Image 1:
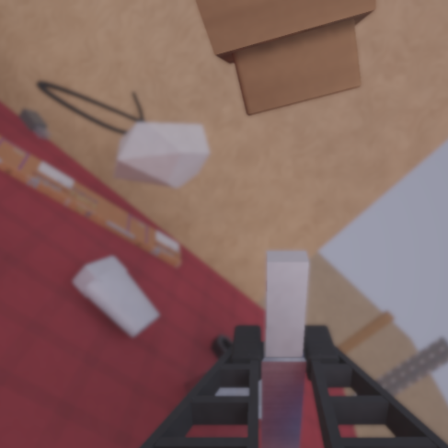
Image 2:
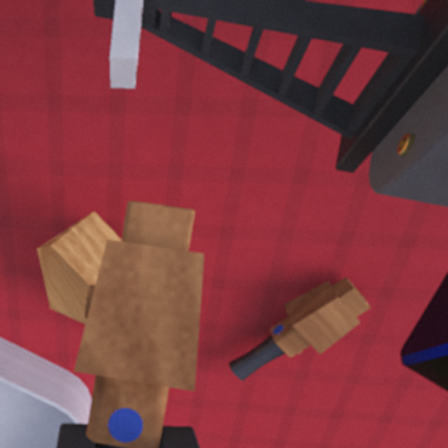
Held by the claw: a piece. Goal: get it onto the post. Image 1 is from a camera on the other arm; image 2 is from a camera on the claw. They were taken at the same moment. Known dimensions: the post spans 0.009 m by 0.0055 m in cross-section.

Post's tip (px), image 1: (287, 256)
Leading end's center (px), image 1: (300, 101)
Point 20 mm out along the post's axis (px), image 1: (291, 163)
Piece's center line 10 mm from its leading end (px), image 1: (287, 26)
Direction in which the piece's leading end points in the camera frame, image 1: [0.23, 0.89, 0.40]
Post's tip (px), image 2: (122, 73)
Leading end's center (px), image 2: (158, 213)
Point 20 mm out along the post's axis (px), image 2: (114, 157)
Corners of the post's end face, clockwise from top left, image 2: (109, 57), (136, 58), (134, 88), (110, 87)
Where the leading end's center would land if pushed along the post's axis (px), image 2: (169, 74)
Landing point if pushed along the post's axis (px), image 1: (291, 280)

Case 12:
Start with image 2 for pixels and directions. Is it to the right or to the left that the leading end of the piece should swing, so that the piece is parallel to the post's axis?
Left

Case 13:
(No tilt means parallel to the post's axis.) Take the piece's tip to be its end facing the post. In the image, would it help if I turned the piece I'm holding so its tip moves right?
No

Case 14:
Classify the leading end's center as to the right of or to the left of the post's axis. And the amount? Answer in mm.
Right, 10.1 mm

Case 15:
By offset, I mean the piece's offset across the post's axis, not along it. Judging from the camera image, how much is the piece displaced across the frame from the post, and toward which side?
10.1 mm toward the right

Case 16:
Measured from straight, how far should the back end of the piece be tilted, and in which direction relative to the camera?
14°, toward the camera

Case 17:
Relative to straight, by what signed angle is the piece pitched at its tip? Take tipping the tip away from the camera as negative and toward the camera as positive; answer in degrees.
+14°

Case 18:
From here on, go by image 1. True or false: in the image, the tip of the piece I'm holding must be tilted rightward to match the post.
False

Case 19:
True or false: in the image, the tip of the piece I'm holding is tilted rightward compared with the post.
True
